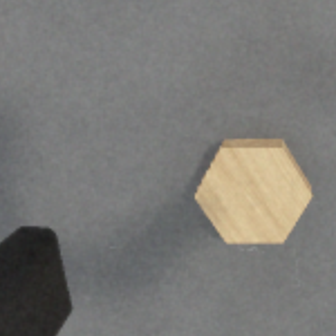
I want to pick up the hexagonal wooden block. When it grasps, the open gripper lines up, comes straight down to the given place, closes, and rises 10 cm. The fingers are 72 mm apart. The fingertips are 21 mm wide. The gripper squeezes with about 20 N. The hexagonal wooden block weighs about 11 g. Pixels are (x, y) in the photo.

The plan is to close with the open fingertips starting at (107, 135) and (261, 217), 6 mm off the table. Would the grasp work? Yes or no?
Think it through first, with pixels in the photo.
Way in: a finger hits the hexagonal wooden block at (275, 242).
Answer: No
